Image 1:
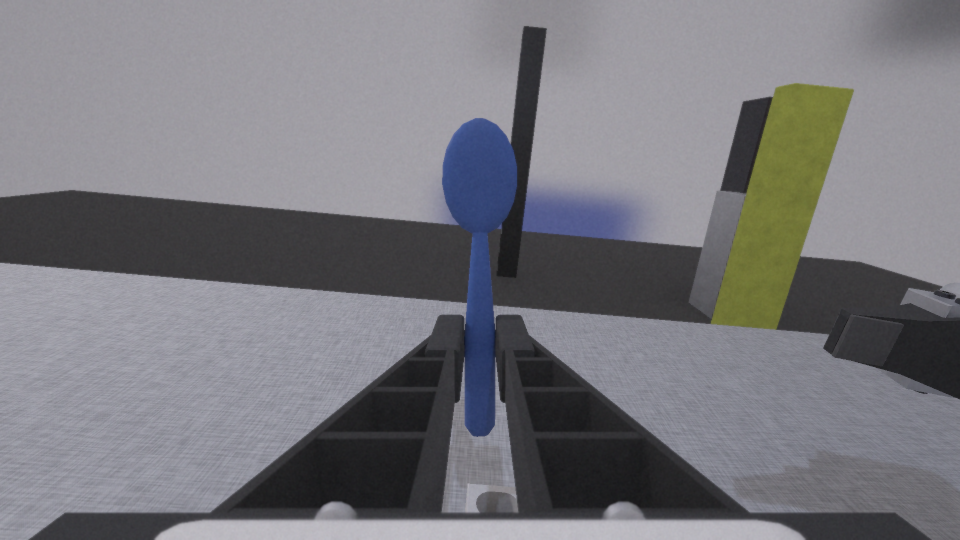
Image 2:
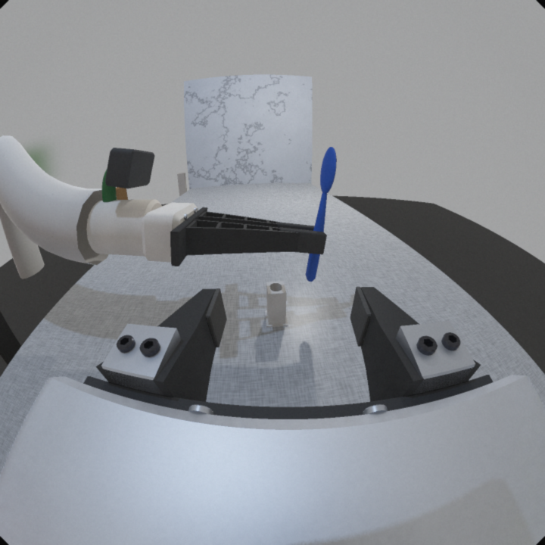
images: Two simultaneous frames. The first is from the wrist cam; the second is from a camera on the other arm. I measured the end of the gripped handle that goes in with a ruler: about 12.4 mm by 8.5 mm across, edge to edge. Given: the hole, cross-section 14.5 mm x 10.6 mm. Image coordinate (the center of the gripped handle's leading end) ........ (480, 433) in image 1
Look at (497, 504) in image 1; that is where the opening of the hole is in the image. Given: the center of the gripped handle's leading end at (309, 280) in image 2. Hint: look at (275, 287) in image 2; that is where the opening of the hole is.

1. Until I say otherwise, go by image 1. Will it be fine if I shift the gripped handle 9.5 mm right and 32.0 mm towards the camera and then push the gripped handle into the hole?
No. Swing the gripped handle's top 6° right and 7° towards the camera, pivoting on its leading end. Twist it 6° clockwise, as seen from its top. Then make that move, and push it straight in.
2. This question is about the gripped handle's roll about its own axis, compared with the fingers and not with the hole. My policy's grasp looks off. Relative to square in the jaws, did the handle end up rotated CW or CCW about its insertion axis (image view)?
CCW
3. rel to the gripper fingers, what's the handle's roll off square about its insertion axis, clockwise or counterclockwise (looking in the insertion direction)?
counterclockwise
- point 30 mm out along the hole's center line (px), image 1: (507, 428)
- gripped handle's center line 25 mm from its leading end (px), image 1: (480, 374)
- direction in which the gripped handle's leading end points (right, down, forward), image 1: [0.00, 0.99, 0.16]
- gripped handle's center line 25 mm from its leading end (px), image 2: (314, 255)
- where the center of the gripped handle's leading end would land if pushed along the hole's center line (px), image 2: (309, 281)
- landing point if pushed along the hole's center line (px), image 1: (479, 436)
